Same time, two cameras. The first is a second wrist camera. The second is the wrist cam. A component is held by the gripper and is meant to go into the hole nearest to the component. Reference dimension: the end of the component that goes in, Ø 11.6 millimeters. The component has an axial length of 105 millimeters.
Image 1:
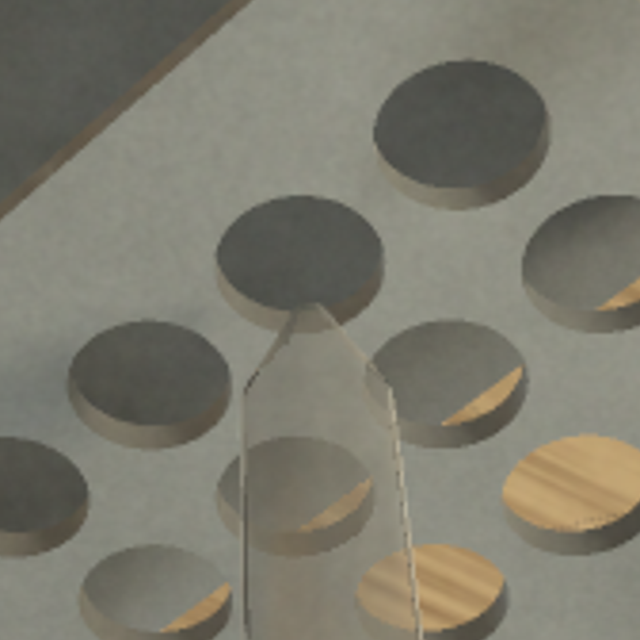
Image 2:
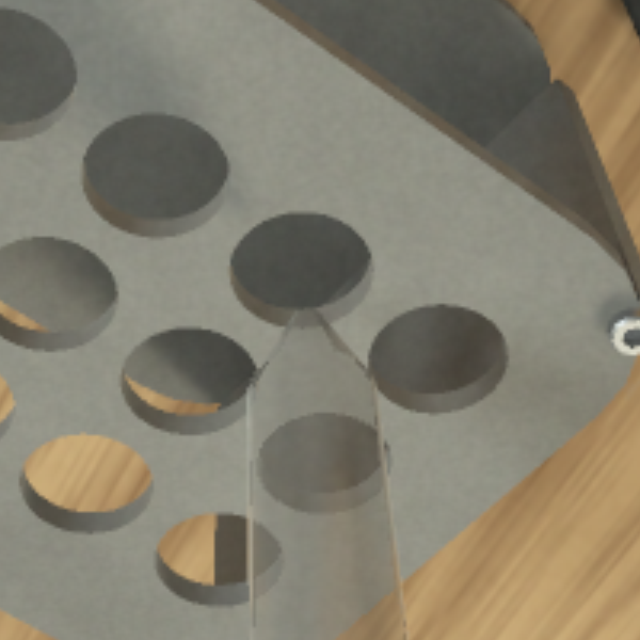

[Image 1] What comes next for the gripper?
It's lined up and straight, so guide it straight in.
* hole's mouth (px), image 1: (299, 266)
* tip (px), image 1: (310, 316)
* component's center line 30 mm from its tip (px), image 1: (331, 631)
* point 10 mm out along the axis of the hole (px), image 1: (305, 349)
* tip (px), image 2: (307, 319)
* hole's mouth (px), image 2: (301, 271)
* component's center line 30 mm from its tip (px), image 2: (324, 582)
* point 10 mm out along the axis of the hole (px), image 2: (305, 340)
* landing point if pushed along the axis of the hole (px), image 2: (304, 275)
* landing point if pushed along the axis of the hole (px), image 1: (306, 264)
